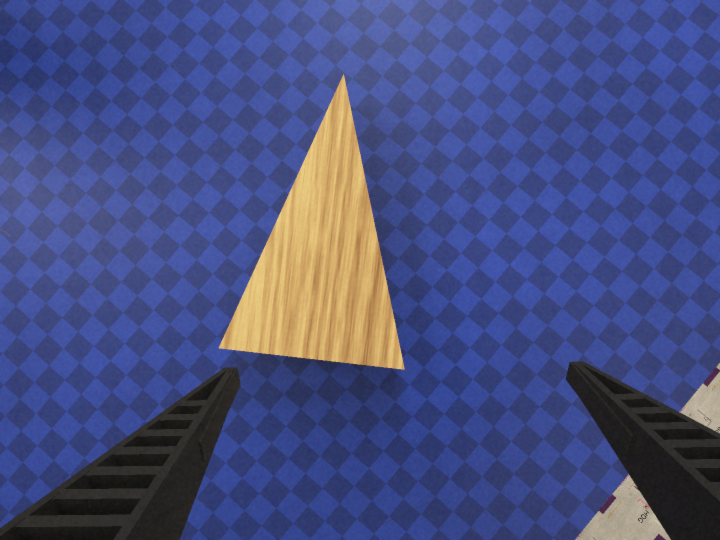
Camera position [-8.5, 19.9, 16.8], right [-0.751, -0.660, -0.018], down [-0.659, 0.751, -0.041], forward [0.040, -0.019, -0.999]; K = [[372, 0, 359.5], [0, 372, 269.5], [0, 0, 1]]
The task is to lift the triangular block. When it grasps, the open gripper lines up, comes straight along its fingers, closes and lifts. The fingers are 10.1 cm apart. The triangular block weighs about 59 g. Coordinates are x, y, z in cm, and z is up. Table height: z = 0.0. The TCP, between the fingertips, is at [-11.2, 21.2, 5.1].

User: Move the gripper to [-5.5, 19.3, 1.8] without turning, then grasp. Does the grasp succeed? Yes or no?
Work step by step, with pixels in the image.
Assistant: Open fingertips: [195, 227] and [444, 221]
Their height above the table: 1.8 cm
Way in: clear.
The fingers overlap it by 0.8 cm from their tips.
Width at the pads: 4.1 cm
Once gripped, the pads press on it about 20° from head-on.
Weight: about 59 g
Center of mass: [325, 263]
The pads can hold that.
Answer: Yes

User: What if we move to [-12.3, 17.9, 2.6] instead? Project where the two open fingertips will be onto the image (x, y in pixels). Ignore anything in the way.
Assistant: [341, 314] and [610, 309]
